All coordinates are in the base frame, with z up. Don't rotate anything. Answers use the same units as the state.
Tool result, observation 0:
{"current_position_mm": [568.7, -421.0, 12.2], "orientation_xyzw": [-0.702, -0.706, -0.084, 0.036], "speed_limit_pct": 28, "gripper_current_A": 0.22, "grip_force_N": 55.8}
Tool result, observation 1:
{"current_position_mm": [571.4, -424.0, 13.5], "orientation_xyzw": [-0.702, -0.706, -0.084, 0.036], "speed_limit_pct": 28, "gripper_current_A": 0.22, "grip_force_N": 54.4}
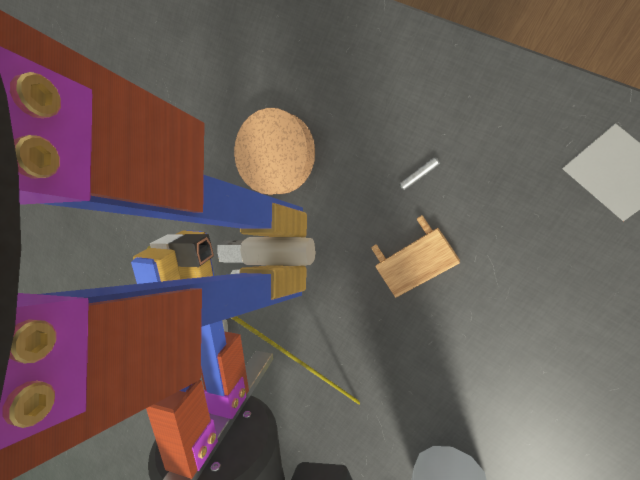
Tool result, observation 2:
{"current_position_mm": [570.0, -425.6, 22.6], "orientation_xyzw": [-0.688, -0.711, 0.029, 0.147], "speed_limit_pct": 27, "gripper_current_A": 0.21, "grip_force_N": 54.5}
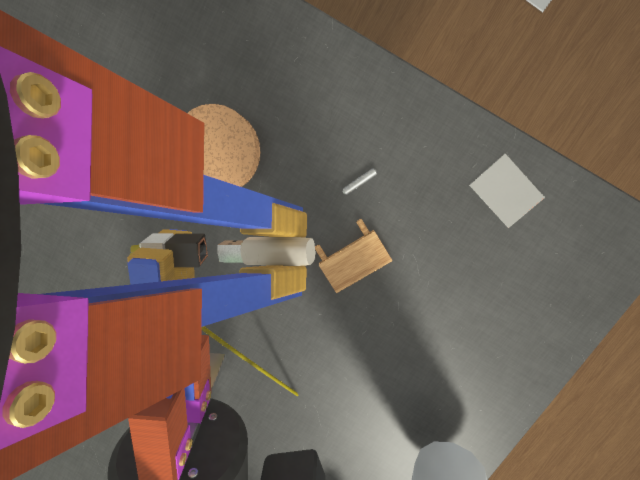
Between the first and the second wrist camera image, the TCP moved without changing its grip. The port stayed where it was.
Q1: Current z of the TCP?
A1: 22.6
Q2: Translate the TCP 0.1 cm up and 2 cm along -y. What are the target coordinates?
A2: [570.0, -445.6, 23.6]
